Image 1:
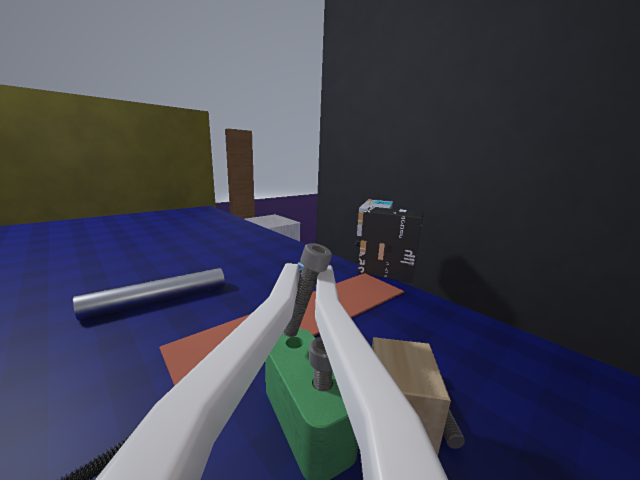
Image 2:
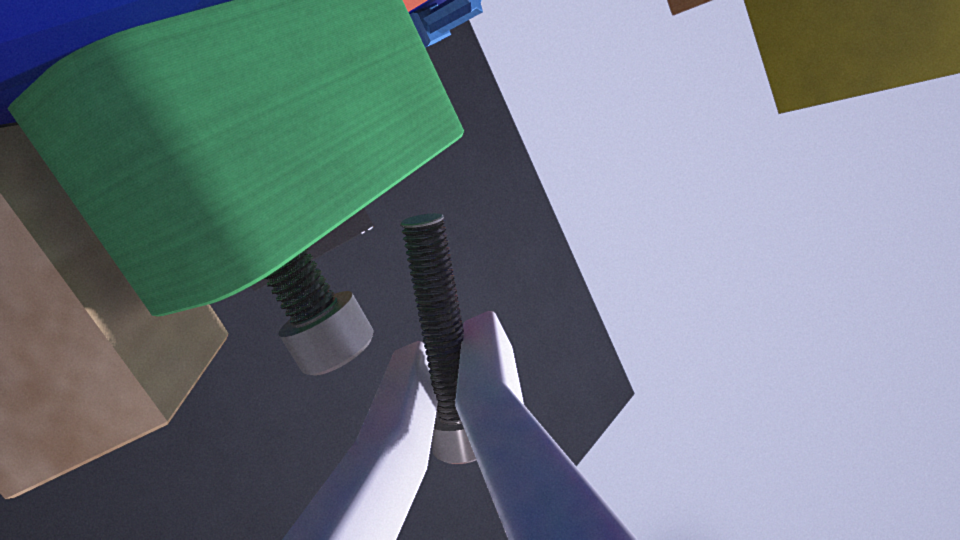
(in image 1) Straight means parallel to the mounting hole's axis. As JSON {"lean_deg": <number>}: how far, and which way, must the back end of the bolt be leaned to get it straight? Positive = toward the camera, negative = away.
{"lean_deg": -5}
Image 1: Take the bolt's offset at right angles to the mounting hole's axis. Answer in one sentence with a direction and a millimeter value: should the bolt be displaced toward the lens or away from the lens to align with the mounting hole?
It should be displaced 4.2 mm away from the lens.
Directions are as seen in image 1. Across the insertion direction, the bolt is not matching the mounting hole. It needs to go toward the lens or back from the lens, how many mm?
Back from the lens, 4.2 mm.
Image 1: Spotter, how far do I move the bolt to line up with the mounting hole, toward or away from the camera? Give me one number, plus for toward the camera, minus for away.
-4.2 mm
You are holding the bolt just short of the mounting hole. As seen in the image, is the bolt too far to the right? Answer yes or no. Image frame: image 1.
No
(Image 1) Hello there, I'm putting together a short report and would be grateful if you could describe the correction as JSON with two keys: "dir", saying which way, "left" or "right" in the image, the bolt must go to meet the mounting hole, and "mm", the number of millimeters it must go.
{"dir": "right", "mm": 2.6}
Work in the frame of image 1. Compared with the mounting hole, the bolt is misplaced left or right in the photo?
Left
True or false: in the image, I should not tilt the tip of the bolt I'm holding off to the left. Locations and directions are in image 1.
True
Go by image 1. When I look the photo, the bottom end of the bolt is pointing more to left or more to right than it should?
left
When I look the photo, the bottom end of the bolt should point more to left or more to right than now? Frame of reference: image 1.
right
